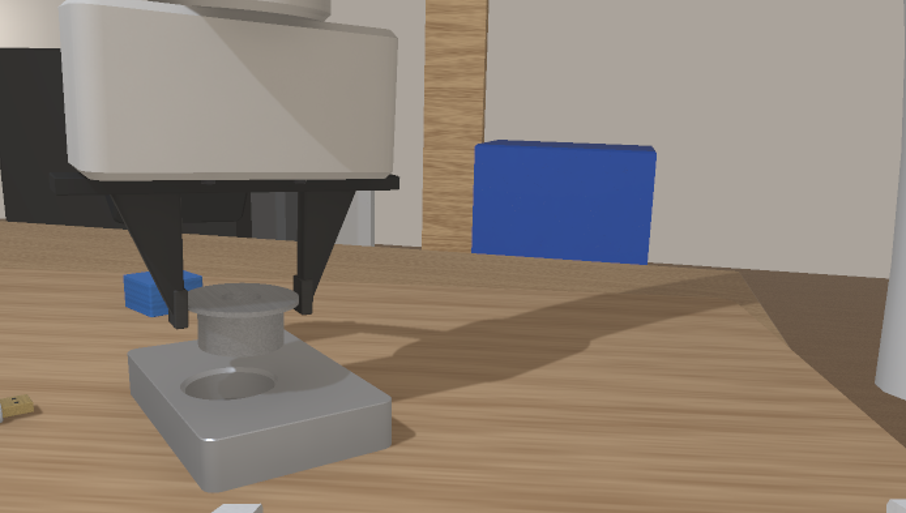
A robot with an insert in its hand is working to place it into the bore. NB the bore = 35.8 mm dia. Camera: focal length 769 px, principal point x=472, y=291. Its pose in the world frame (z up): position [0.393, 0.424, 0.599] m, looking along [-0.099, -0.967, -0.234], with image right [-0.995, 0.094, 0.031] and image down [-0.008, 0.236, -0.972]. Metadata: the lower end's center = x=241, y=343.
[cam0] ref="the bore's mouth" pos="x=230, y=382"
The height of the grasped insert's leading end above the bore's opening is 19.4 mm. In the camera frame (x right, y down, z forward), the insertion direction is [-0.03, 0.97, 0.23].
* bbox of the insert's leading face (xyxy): [198, 330, 283, 357]
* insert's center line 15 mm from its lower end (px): x=241, y=307
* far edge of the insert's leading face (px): x=240, y=330
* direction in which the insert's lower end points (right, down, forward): [-0.07, 0.97, 0.25]
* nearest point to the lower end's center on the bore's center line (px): x=228, y=338
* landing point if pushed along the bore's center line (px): x=243, y=388

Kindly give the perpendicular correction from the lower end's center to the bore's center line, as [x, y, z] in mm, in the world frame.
[6.6, -6.6, 0.0]

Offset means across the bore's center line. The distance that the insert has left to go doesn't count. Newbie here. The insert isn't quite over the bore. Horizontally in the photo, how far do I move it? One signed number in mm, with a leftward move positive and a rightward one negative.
+5 mm

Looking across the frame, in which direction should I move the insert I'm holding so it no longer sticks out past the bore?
To the left.

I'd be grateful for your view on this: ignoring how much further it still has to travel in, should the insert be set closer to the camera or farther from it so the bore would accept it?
farther

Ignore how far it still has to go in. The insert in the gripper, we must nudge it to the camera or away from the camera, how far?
Away from the camera, 8 mm.

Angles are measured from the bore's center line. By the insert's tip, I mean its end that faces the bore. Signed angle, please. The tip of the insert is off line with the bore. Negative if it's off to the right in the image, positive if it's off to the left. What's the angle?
2°

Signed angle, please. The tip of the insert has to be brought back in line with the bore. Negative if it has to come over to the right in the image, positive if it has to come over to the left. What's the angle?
-2°

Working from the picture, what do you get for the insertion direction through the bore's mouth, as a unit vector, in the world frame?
[0.00, 0.00, -1.00]

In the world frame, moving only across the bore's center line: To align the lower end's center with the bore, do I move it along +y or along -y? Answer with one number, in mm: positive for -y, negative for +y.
7

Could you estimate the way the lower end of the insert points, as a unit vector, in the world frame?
[0.03, -0.02, -1.00]
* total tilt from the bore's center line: 2 degrees
